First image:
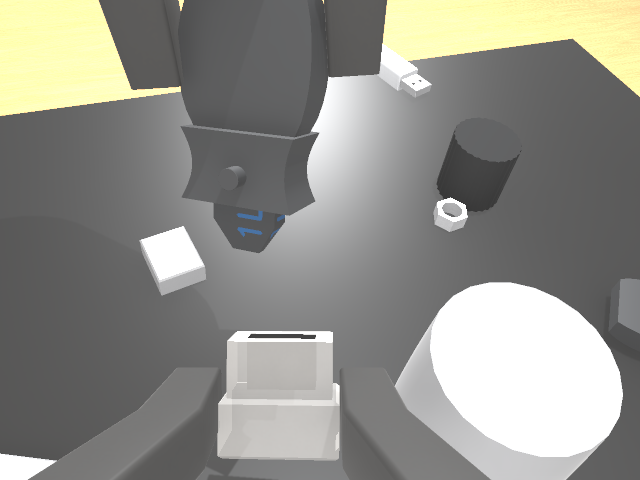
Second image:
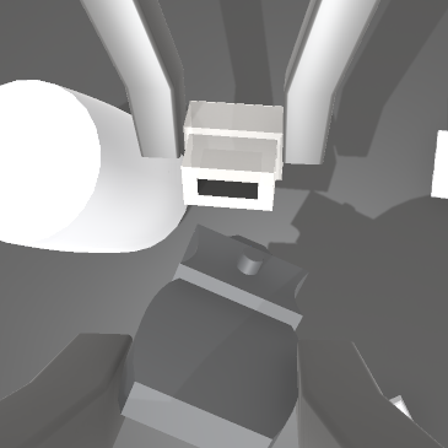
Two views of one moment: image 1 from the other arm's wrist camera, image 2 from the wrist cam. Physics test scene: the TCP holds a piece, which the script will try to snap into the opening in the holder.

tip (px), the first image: (248, 249)
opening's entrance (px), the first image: (282, 336)
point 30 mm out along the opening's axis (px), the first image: (283, 197)
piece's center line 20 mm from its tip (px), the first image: (250, 155)
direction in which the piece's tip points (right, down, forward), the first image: [-0.06, 0.95, 0.31]
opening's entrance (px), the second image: (227, 189)
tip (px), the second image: (249, 244)
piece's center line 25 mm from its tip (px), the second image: (228, 315)
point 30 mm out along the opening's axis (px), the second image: (210, 290)
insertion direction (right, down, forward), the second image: [0.10, -0.66, 0.74]
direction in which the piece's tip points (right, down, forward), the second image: [0.16, -0.40, 0.90]
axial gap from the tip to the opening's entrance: 19 mm
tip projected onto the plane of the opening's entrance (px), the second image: (257, 183)
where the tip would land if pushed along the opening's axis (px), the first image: (247, 338)
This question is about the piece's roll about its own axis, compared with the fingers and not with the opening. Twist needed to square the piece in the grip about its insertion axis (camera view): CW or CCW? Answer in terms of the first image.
CCW
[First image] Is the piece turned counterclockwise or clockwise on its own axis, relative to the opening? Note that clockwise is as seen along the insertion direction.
clockwise
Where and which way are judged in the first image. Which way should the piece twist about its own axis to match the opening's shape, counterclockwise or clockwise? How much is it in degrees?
19° counterclockwise
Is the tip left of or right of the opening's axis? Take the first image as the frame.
left
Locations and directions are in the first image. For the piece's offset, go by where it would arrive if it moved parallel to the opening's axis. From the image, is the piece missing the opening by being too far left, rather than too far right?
Yes
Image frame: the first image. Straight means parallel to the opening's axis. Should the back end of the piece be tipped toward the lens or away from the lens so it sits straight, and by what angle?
Away from the lens, 18°
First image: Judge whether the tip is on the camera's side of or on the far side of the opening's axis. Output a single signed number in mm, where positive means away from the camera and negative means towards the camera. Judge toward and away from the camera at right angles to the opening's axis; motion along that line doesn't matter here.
-2
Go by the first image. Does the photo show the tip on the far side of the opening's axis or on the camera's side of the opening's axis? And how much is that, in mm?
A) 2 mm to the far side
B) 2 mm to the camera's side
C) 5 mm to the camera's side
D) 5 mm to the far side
B
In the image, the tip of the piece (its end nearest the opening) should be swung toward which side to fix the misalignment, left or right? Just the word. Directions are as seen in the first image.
right
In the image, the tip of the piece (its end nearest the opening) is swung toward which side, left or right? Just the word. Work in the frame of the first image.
left
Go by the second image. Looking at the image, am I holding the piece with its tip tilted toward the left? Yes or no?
No
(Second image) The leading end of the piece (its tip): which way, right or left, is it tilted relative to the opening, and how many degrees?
Right, 6°
